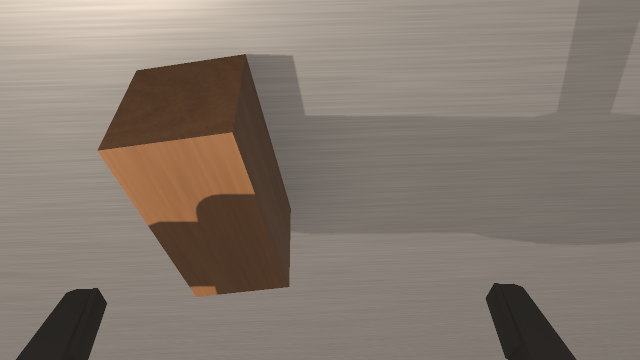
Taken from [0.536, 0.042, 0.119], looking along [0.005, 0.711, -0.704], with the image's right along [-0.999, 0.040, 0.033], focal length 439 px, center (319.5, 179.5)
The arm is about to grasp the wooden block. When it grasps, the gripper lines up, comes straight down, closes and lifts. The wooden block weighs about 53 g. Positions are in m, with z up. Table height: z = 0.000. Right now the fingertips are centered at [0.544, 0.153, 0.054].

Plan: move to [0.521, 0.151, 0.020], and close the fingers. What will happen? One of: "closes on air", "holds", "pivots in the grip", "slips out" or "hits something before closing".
hits something before closing
